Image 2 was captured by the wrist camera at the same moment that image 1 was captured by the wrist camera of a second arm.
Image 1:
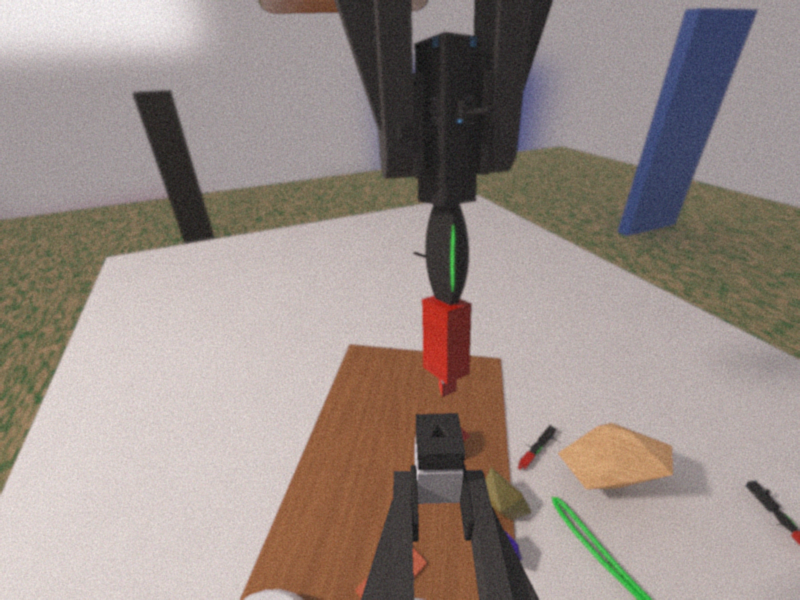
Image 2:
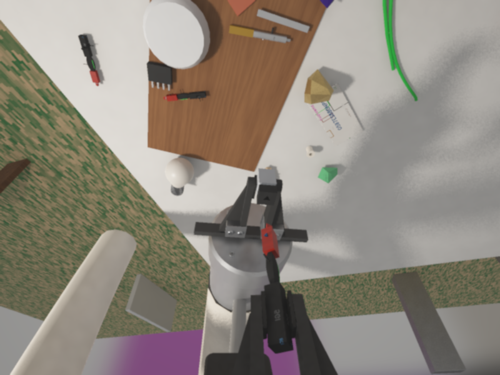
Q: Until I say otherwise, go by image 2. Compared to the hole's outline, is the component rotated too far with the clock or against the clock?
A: against
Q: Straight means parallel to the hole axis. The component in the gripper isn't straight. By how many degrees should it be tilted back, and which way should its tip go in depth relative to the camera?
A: 12°, tip toward the camera
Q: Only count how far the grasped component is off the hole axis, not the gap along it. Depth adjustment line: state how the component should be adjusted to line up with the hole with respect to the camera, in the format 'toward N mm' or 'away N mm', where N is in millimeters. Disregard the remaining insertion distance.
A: toward 4 mm
